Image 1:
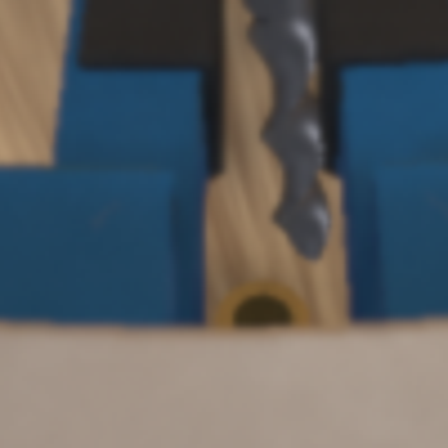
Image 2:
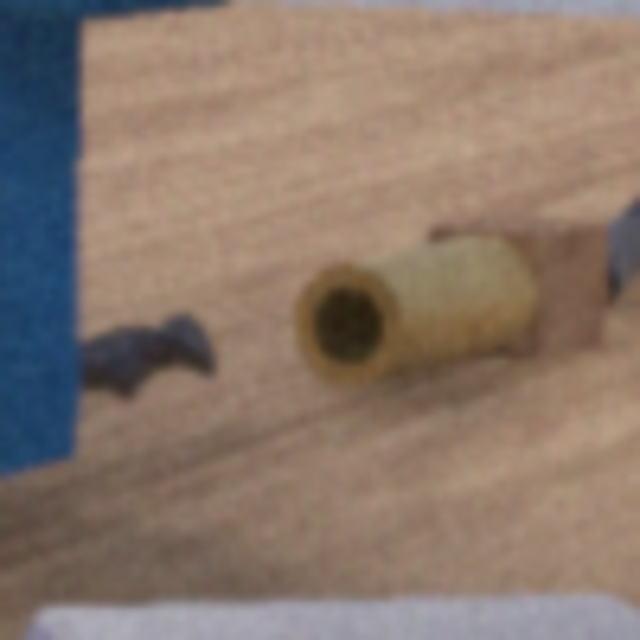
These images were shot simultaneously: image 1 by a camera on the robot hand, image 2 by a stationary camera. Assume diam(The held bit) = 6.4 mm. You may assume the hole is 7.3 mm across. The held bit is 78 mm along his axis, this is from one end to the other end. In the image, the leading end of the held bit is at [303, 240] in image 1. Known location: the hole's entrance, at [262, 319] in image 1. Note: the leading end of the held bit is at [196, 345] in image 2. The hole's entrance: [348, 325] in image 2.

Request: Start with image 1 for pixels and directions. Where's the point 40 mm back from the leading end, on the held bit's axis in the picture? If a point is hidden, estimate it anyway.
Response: [279, 17]
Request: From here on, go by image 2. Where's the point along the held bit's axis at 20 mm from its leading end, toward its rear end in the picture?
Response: [93, 373]
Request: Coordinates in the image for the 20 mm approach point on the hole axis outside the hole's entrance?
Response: [244, 350]
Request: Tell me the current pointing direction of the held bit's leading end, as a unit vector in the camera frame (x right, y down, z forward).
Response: [0.43, -0.13, 0.89]
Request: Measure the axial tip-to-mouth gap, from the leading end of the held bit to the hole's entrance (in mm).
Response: 20 mm
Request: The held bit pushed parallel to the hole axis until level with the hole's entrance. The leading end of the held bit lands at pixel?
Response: [301, 321]
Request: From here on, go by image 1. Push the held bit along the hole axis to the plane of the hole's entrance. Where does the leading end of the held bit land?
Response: [302, 318]
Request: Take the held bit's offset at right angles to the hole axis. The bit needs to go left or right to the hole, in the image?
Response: Left
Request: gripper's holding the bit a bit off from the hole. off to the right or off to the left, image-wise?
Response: to the right
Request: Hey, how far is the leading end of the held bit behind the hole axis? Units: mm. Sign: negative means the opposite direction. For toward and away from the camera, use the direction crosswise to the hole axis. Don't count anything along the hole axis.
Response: 0
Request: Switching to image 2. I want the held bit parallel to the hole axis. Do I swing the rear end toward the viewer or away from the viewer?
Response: Away
